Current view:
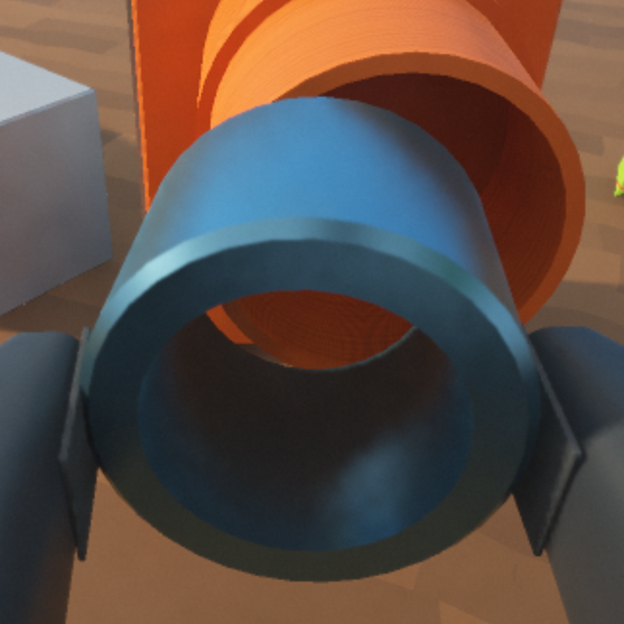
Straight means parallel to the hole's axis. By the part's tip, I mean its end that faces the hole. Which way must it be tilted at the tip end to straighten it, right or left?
left
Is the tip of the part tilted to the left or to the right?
The tip is tilted to the right.
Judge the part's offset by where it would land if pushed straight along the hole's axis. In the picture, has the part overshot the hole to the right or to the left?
It has overshot to the left.
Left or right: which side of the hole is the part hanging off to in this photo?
left
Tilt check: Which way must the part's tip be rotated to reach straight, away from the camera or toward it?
The tip must be rotated 6° toward the camera.
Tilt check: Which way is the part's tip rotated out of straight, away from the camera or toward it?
The tip is rotated 6° away from the camera.
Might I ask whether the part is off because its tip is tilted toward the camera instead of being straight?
No
